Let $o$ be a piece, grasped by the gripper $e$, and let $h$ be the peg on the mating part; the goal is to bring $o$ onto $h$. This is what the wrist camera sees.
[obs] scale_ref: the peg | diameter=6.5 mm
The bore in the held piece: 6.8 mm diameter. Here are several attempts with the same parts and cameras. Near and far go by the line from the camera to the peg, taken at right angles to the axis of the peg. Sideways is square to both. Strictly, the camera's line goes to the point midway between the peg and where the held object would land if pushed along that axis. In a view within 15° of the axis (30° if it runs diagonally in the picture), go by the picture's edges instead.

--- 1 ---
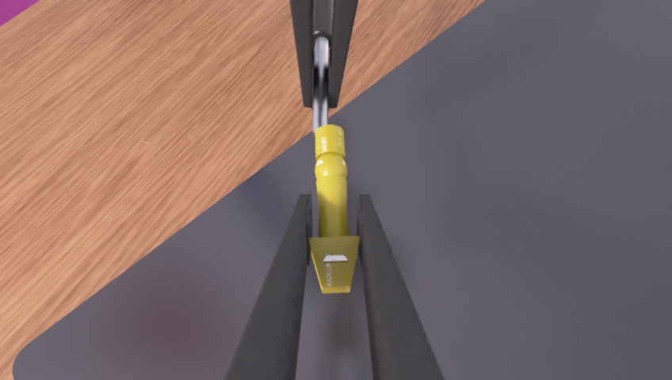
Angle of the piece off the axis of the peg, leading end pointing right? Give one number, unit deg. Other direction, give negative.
-2
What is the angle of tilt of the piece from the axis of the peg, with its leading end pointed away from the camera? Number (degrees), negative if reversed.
0
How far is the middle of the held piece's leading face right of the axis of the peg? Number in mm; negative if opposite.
3.7
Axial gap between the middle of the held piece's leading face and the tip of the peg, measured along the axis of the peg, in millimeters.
1.0 mm

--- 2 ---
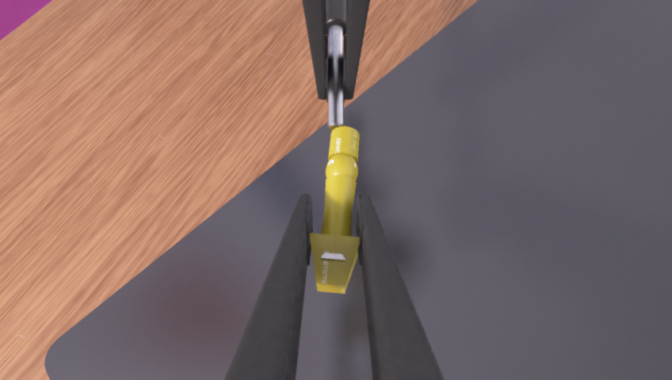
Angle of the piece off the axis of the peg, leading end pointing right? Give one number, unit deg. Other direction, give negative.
5
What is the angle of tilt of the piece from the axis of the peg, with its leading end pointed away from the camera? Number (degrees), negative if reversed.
4
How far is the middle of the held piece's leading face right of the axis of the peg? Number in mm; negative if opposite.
3.8
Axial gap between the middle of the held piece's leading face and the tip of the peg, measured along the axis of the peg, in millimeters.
0.7 mm

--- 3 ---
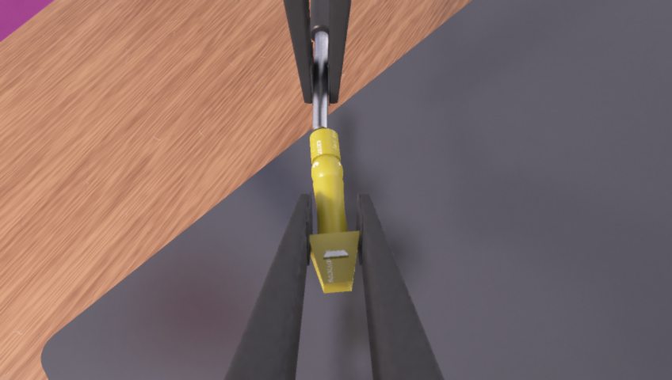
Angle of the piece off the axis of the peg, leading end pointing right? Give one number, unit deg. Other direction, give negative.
-5
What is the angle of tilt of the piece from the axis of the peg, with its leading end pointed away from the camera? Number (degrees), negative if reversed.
7
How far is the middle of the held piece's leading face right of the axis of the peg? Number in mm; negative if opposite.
1.7
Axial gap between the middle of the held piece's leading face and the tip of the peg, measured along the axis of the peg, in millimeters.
2.9 mm

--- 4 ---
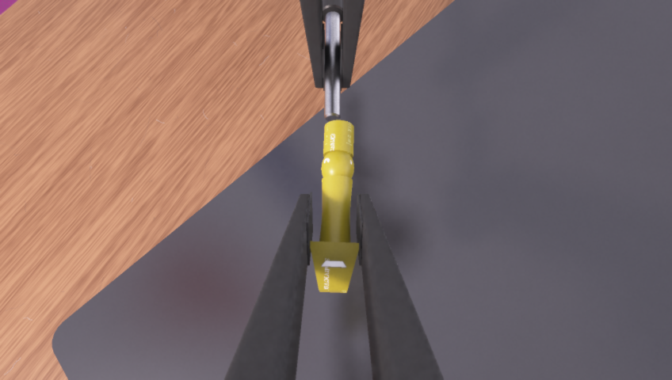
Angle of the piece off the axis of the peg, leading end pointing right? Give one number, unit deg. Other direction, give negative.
2
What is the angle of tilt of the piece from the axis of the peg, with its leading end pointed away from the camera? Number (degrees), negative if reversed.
-2
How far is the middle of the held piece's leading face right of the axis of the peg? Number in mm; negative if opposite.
2.7
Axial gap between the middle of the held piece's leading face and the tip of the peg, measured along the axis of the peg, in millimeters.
4.5 mm

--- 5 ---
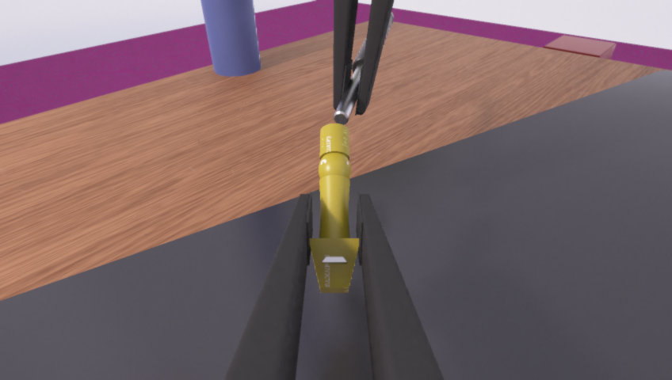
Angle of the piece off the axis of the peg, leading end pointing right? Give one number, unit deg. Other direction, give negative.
-20
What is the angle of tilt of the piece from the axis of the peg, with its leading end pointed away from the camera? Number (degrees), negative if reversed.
-21
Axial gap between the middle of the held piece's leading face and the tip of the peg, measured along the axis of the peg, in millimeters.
11.2 mm

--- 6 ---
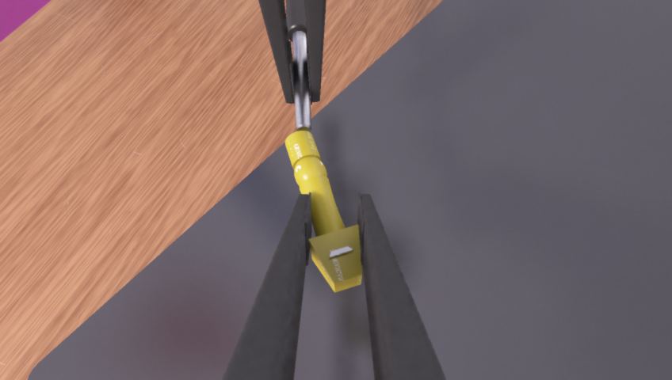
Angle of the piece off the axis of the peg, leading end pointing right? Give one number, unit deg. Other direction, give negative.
-13
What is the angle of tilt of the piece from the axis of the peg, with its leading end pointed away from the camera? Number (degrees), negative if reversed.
6
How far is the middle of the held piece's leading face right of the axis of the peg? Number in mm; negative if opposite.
-2.1
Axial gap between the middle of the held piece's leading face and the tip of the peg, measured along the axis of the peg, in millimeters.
3.4 mm

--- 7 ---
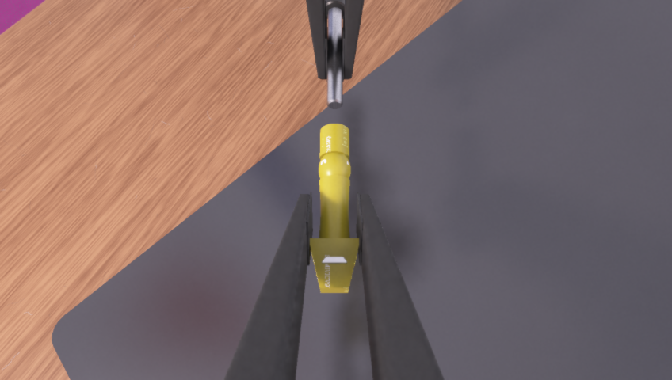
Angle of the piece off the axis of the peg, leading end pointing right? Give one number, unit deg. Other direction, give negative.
0
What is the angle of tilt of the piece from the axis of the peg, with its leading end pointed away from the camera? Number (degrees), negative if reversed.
0
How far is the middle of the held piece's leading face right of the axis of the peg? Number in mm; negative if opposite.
0.0
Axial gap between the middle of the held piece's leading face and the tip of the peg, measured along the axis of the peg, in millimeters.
12.0 mm

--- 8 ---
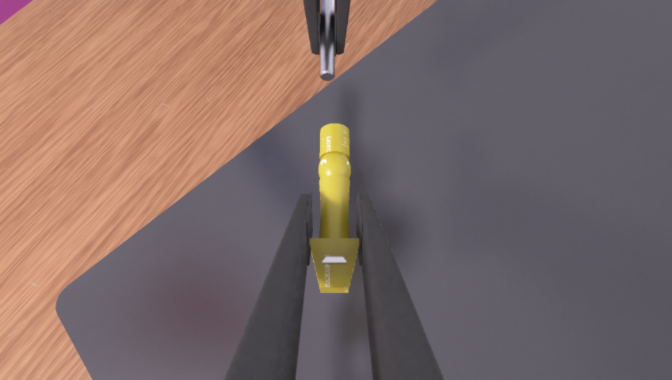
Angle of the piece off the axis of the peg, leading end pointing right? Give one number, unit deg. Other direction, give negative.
0
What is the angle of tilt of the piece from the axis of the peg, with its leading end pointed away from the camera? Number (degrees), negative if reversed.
0
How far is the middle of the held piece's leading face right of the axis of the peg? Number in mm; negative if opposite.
3.3
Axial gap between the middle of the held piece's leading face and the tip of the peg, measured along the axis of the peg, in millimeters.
27.4 mm
